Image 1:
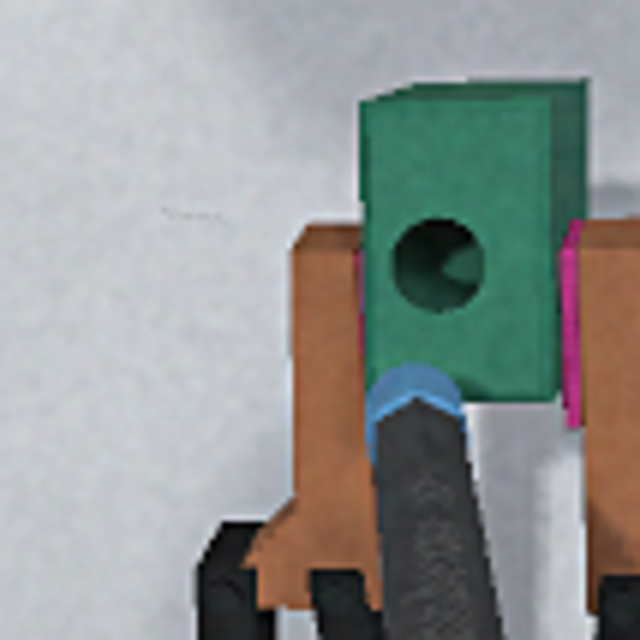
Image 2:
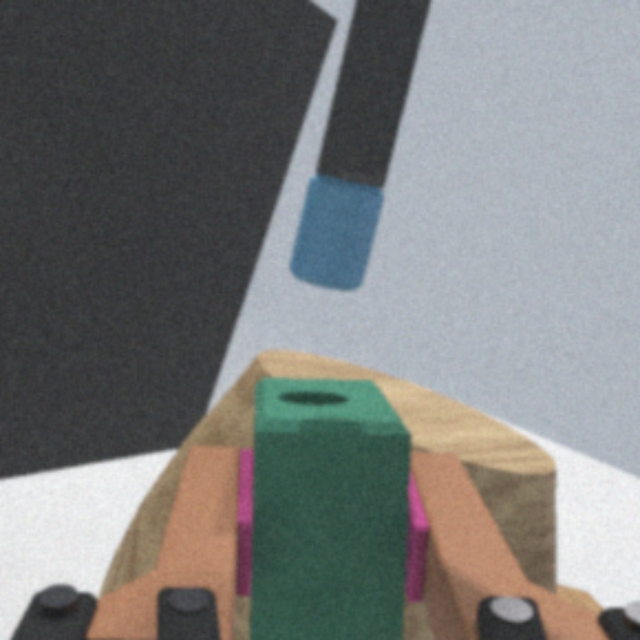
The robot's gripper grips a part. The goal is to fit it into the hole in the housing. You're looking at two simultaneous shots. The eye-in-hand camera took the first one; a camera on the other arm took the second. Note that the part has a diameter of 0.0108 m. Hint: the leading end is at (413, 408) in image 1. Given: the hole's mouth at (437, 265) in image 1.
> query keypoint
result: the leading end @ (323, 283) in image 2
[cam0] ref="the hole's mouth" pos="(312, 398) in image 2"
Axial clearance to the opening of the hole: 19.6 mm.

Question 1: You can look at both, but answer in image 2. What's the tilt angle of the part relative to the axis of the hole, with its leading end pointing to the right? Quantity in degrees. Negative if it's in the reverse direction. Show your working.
Leading end at (323, 283)
30 mm back along its center line: (375, 70)
If it were straight, that would be at (330, 67)
The difference has a component of 44.7 px to the right
At about 7.35 px/mm, that's 44.7 / 7.35 = 6.1 mm
Its rear end leans asin(6.1 / 30) = 12° that way, so its leading end points to the left
=> -12

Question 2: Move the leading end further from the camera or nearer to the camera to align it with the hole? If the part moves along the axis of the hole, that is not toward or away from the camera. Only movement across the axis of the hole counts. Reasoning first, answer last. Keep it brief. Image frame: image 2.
Leading end at (323, 283), hole at (312, 398)
Gap along the axis ≈ 19.6 mm
Pushed straight in, it lands at (319, 417)
Its miss has a component of 18.6 px nearer to the camera
Scale that way ≈ 1.38 px/mm
Offset = 18.6 / 1.38 = 13.5 mm
=> further

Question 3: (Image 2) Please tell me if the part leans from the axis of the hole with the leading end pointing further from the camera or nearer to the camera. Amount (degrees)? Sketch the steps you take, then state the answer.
If it were straight, the part would be seen about 86° from end-on
It's seen about 81° from end-on
Its rear end leans 86 - 81 = 5° nearer to the camera, so its leading end points further from the camera
=> further, 5°

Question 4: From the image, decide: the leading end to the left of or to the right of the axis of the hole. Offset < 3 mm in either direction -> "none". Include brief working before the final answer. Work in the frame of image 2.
Leading end at (323, 283), hole at (312, 398)
Gap along the axis ≈ 19.6 mm
Pushed straight in, it lands at (319, 417)
Its miss has a component of 7.2 px to the right
Scale that way ≈ 6.56 px/mm
Offset = 7.2 / 6.56 = 1.1 mm
=> none
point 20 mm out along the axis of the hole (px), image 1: (408, 288)
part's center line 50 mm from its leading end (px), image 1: (431, 551)
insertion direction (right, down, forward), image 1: [0.23, -0.24, 0.94]
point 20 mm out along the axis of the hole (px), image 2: (316, 273)
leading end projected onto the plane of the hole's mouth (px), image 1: (441, 379)

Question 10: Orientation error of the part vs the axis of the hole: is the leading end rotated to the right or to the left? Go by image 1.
left

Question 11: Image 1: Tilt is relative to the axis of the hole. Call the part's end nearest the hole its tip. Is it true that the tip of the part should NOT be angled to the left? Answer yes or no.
yes
